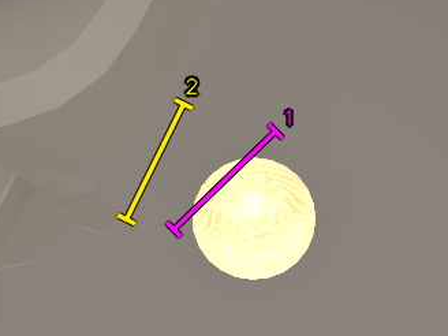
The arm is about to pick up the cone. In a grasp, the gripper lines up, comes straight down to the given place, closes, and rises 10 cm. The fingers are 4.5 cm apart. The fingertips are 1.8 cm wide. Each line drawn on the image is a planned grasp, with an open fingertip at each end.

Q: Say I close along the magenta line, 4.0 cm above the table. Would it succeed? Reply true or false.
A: false
